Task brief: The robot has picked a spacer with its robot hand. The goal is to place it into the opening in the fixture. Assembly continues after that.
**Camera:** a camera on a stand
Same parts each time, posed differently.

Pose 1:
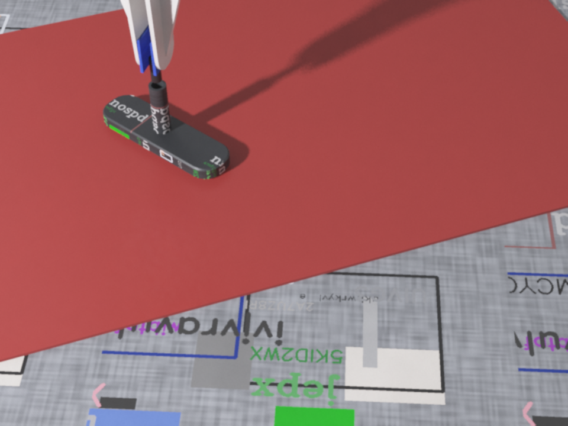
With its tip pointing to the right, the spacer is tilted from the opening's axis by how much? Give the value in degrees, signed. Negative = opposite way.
0
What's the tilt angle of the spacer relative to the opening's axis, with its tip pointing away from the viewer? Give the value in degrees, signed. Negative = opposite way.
0
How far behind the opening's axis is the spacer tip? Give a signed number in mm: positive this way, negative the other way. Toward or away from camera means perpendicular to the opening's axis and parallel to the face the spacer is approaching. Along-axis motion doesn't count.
0
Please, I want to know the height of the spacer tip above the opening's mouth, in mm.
4 mm

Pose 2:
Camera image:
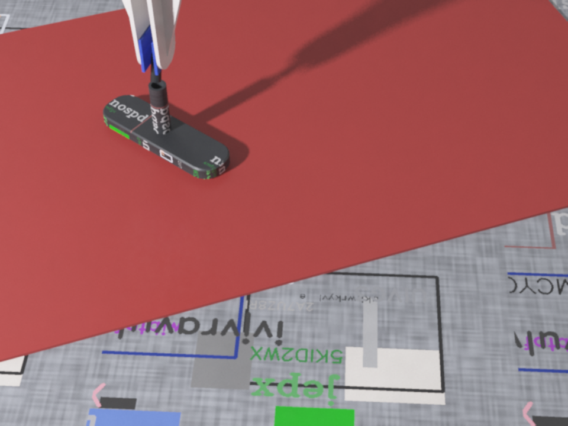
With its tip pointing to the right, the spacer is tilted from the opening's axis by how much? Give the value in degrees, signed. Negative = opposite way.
-8
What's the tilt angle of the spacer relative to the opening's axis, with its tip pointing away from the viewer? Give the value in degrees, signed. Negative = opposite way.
-18
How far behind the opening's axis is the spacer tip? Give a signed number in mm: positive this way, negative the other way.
-1
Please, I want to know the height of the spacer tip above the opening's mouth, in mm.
4 mm

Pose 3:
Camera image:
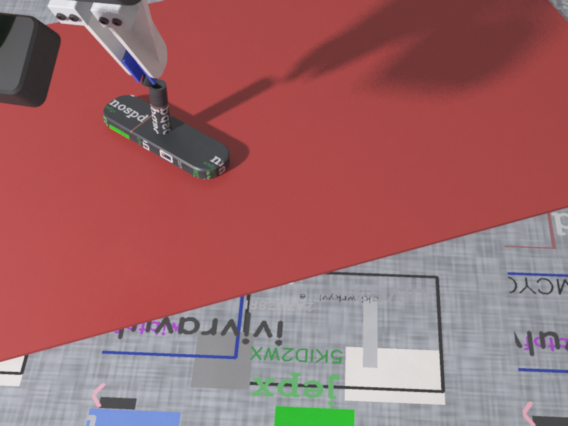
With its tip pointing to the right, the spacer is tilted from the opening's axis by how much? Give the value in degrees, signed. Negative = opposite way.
-20
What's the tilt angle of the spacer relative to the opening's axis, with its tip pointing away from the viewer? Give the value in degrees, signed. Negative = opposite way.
-18
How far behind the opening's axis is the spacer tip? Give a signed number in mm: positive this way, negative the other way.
-11
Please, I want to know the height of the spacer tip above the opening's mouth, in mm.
10 mm

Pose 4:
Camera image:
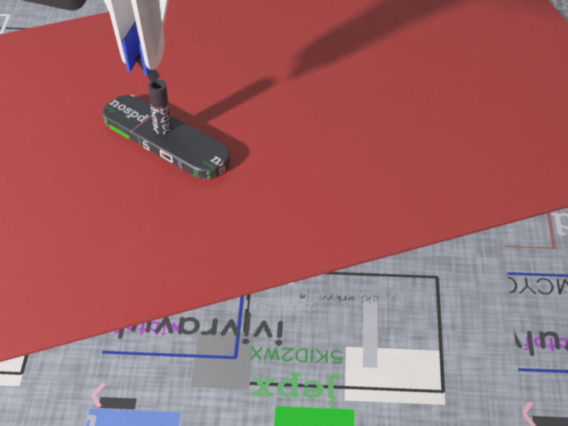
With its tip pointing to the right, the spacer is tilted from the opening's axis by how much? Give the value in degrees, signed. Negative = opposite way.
27
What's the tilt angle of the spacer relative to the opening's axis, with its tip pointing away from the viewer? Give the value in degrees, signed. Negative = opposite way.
-19
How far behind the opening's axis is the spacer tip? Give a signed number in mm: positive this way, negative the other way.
-8
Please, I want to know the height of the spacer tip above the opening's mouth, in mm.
11 mm

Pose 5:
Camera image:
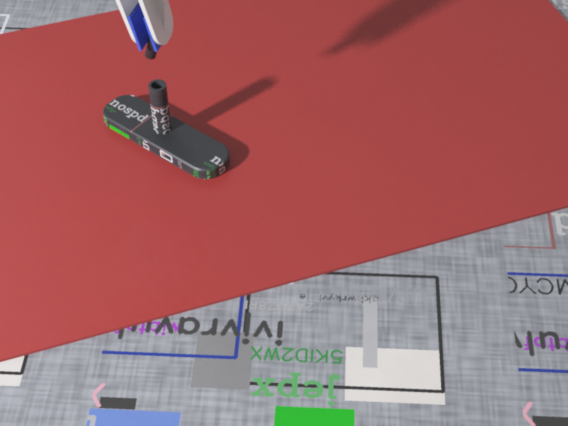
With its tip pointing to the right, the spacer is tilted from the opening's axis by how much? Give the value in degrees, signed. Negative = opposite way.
-15
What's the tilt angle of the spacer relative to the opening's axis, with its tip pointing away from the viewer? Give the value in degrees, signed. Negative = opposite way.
5
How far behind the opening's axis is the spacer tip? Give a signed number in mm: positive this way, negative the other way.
-4
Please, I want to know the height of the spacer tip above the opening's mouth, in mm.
26 mm
